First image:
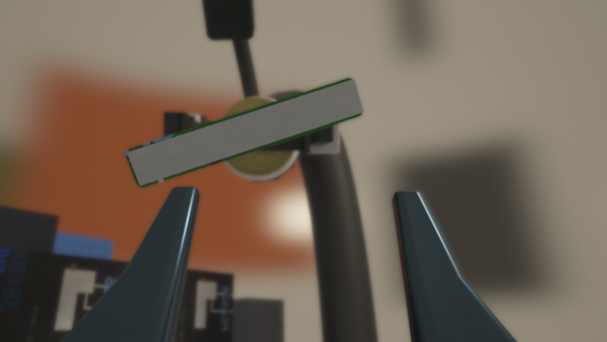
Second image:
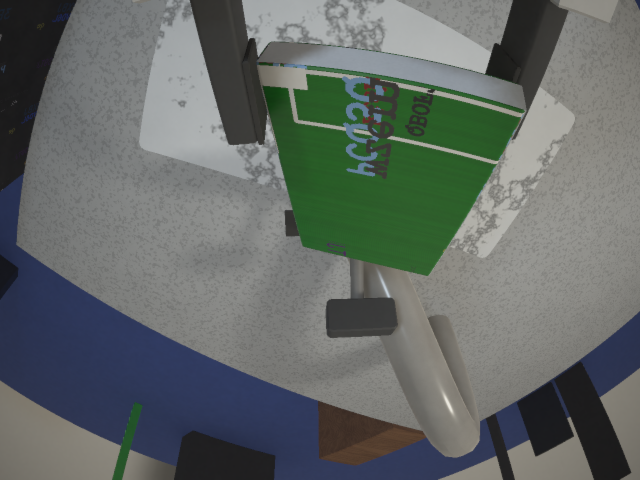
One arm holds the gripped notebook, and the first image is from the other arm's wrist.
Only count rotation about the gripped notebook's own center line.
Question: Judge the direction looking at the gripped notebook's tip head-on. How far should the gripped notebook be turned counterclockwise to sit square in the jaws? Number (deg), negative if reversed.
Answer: -19
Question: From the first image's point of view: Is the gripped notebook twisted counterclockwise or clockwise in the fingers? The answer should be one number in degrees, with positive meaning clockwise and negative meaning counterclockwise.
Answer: -19
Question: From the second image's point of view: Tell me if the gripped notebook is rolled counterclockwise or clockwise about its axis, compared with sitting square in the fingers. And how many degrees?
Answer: 19 degrees clockwise
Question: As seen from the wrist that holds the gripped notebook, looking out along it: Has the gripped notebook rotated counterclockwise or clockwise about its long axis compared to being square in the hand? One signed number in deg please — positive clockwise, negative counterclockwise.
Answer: 19
